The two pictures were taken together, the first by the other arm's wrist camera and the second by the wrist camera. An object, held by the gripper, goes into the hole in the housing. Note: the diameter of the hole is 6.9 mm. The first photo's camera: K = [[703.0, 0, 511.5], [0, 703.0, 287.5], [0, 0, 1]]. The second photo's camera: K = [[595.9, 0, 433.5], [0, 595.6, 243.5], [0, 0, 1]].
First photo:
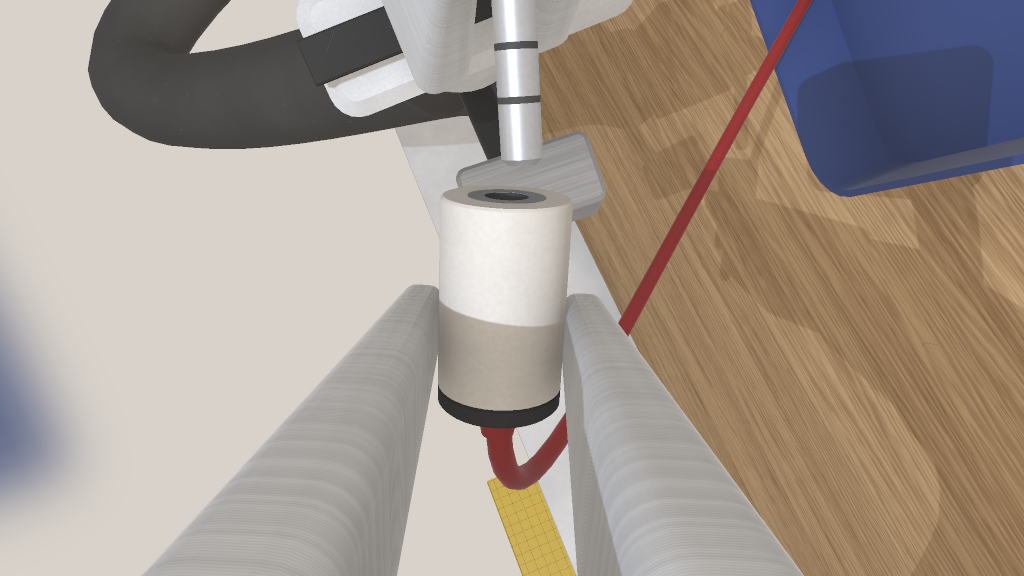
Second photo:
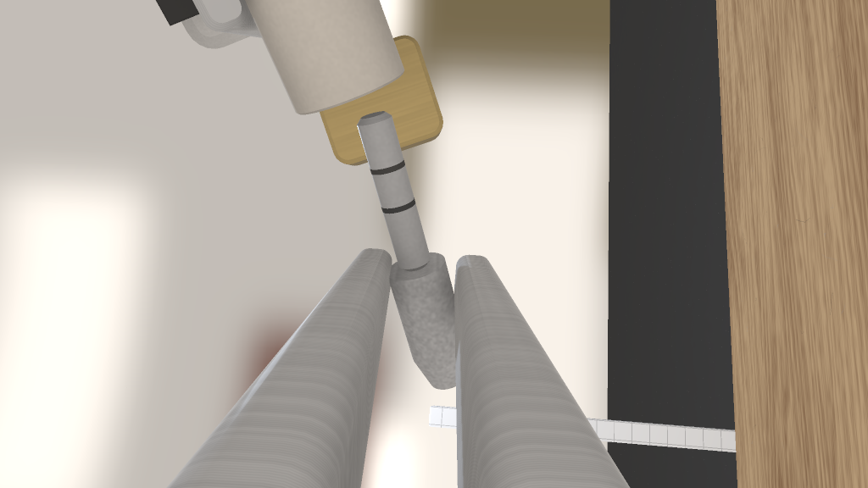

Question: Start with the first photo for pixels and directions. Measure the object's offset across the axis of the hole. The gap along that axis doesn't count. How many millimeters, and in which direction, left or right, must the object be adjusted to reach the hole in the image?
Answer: 2.2 mm, left
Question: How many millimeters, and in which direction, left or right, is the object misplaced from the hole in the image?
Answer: 2.2 mm, right
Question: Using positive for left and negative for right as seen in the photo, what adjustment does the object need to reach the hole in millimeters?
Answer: +2.2 mm
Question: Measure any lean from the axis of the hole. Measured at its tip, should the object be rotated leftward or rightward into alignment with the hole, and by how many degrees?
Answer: Leftward, 6°
